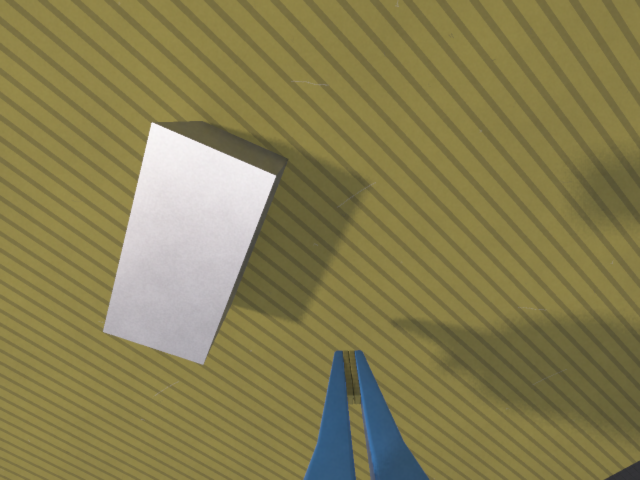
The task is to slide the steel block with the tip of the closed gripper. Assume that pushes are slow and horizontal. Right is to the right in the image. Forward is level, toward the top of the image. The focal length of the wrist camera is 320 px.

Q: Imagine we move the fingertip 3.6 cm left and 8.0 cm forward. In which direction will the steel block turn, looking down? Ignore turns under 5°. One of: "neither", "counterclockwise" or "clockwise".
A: counterclockwise

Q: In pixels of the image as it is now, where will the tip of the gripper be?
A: (251, 165)

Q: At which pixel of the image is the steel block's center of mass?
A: (202, 238)

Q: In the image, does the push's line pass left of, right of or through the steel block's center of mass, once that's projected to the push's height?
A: Right of it

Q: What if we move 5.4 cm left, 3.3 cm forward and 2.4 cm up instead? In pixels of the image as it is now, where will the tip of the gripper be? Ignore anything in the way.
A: (190, 322)

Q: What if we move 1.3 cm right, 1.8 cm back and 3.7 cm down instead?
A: (364, 333)

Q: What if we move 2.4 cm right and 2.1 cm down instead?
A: (394, 324)

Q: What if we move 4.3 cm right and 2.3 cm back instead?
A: (440, 393)

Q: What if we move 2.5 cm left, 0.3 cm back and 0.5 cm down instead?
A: (291, 350)
